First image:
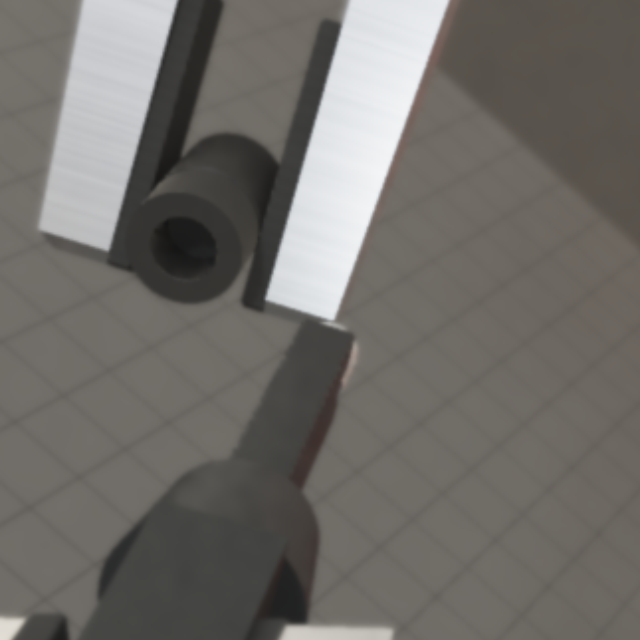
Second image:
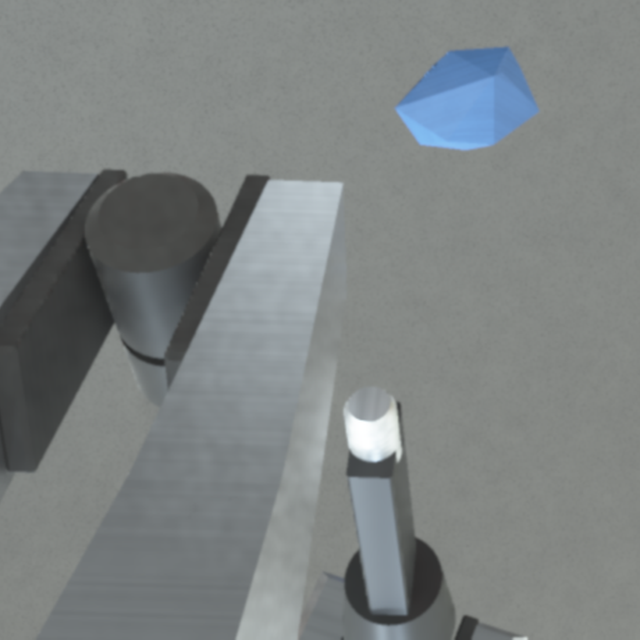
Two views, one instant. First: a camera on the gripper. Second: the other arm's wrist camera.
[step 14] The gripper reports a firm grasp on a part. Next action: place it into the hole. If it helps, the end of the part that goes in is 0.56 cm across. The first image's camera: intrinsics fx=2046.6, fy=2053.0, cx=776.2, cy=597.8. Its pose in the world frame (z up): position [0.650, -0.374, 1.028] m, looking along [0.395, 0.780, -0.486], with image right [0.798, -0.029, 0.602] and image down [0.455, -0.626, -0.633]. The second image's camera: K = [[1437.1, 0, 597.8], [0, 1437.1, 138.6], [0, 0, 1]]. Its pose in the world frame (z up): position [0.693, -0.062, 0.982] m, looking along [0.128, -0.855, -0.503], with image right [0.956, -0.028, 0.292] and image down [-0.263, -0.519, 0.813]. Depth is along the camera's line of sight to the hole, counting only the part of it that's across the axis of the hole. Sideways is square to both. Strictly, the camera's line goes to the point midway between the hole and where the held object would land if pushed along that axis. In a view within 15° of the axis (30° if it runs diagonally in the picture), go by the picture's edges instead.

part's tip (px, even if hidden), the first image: (330, 345)
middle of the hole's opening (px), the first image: (183, 249)
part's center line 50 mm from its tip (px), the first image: (215, 581)
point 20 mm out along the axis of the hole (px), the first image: (131, 317)
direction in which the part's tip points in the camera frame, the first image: [-0.02, -0.46, 0.89]
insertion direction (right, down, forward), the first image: [-0.02, -0.46, 0.89]
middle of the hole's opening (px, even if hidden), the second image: (193, 363)
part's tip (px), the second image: (369, 404)
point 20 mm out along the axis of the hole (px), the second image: (223, 463)
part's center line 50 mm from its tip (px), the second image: (397, 606)
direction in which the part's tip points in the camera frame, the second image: [0.05, -0.67, -0.74]
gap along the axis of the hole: 9 mm
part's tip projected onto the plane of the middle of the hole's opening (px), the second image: (362, 356)
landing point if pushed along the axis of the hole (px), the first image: (346, 313)

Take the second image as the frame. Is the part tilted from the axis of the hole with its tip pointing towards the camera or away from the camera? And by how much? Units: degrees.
0°

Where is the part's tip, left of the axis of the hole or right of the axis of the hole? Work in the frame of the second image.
right

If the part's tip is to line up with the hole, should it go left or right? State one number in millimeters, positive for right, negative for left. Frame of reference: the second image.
-16

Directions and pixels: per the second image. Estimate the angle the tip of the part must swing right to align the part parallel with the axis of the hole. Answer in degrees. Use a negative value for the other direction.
0
